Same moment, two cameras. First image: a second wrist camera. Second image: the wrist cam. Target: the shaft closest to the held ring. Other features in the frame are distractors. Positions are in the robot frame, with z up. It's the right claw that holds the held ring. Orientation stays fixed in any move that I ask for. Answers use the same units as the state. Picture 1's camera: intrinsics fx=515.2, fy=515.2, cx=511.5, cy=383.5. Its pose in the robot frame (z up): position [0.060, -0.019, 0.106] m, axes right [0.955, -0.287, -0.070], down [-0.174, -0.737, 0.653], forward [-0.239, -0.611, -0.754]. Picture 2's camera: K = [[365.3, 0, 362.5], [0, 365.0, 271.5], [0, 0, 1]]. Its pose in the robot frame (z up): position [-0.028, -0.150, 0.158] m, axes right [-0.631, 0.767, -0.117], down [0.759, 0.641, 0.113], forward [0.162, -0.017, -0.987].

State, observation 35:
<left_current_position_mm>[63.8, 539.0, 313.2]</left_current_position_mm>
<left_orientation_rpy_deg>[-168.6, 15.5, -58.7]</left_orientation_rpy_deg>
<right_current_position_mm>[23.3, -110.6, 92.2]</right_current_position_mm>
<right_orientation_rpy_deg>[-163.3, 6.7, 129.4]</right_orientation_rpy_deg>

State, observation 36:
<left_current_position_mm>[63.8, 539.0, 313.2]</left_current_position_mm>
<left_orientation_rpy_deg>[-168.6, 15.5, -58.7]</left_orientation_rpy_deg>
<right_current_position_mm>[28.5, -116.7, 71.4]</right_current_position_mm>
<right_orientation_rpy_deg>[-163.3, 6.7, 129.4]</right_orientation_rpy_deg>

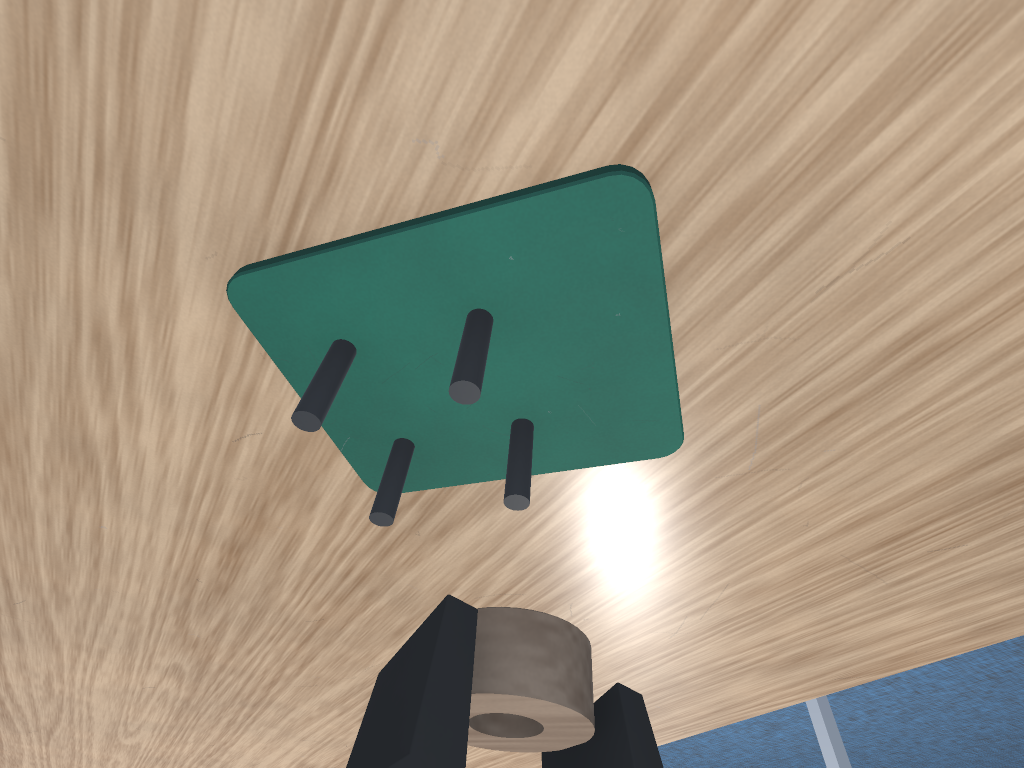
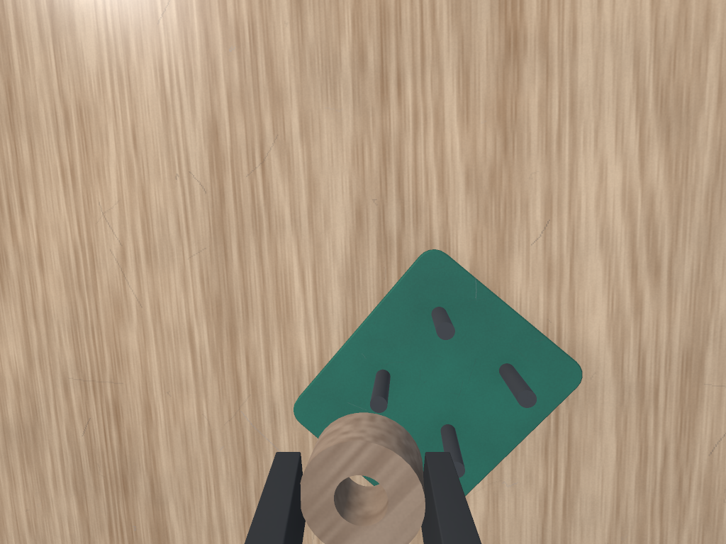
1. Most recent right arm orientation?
[-163.3, 6.7, 129.4]

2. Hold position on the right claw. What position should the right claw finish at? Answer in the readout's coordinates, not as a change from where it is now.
[28.5, -116.7, 71.4]

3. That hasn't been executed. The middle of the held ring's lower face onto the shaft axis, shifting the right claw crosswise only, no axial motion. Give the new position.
[27.3, -116.8, 71.4]

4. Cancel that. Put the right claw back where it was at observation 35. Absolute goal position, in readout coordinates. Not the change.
[23.3, -110.6, 92.2]
